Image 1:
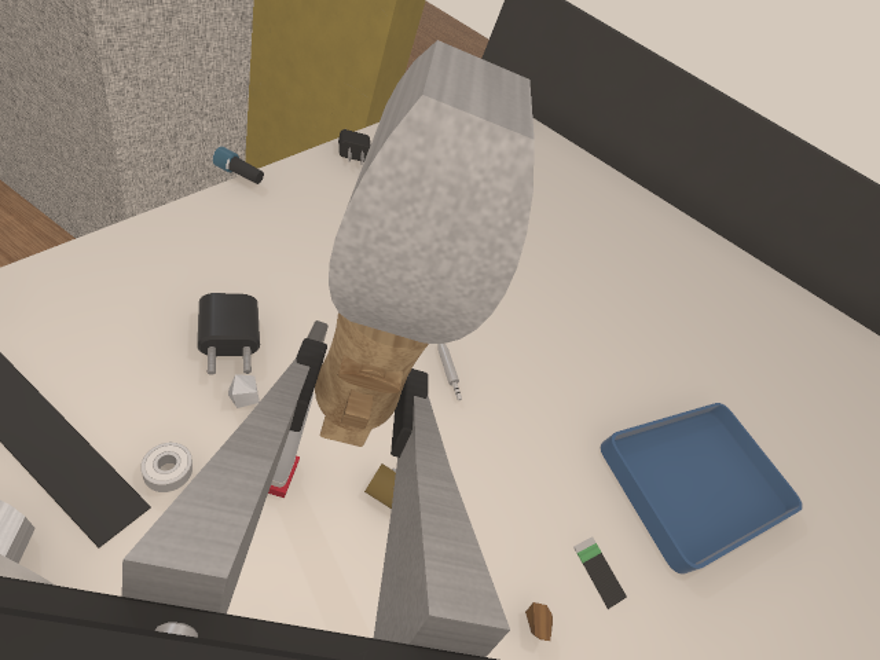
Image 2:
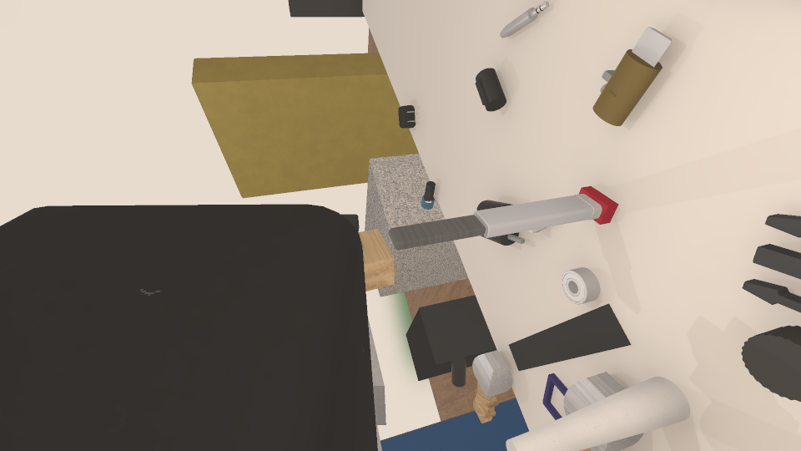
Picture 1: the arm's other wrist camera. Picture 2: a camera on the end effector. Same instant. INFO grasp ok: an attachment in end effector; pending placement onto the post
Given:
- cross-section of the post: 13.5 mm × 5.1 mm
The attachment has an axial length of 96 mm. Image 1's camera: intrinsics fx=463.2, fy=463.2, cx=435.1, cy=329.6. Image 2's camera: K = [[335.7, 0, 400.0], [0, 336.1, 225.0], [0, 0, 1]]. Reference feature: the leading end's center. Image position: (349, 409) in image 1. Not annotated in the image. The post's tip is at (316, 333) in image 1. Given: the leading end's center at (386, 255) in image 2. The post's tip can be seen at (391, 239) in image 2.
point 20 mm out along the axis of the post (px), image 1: (326, 294)

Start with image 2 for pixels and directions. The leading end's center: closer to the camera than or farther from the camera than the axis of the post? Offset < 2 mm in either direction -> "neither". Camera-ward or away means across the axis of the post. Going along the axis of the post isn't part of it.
closer

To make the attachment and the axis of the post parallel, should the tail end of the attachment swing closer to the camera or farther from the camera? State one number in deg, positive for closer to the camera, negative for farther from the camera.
-2
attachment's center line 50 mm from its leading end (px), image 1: (394, 300)
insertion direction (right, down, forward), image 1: [-0.34, 0.62, 0.71]
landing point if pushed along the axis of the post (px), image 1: (342, 427)
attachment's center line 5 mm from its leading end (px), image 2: (373, 258)

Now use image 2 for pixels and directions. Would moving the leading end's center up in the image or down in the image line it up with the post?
up

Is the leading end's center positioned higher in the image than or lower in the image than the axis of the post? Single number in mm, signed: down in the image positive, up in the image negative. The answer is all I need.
6.3
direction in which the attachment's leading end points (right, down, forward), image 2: [0.94, -0.18, 0.27]
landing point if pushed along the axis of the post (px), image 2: (413, 250)
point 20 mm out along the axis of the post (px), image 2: (351, 246)

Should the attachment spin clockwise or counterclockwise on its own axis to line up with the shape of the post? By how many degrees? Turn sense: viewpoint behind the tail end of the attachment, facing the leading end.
clockwise, 4°
